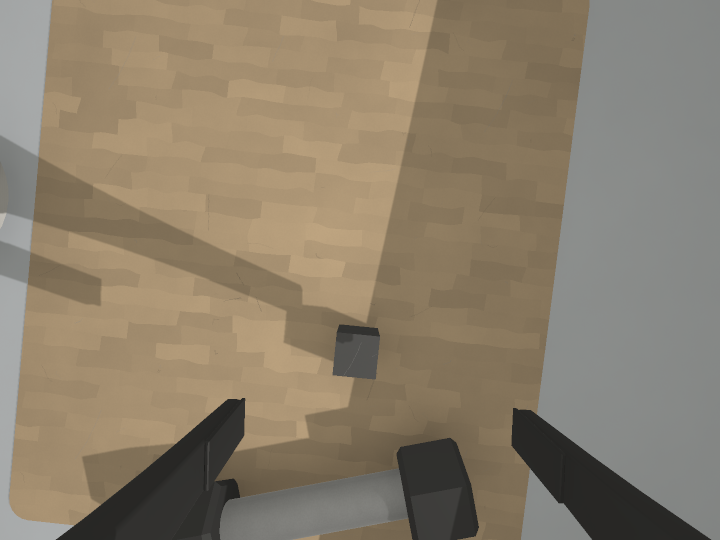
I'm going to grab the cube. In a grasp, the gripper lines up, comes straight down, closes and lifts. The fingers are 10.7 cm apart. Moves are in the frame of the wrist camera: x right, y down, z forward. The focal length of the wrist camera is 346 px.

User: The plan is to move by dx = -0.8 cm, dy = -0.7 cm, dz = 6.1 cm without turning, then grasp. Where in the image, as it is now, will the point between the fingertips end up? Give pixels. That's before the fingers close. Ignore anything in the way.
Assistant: (358, 364)

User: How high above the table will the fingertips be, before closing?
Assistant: 1.6 cm

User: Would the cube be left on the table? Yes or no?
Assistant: No

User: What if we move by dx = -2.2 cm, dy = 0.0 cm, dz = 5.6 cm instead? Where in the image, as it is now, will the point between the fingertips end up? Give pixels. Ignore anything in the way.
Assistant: (333, 378)

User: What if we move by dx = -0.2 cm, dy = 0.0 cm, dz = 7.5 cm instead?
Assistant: (368, 368)

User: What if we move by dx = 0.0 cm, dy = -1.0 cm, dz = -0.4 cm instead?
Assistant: (379, 400)

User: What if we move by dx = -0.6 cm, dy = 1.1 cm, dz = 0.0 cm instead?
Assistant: (363, 448)

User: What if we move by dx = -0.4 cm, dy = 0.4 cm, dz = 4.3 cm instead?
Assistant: (367, 393)

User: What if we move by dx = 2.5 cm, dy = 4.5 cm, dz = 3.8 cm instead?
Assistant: (423, 476)

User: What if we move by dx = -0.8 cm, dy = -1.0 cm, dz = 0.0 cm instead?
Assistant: (359, 397)

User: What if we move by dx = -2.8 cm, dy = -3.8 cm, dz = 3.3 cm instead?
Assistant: (318, 315)
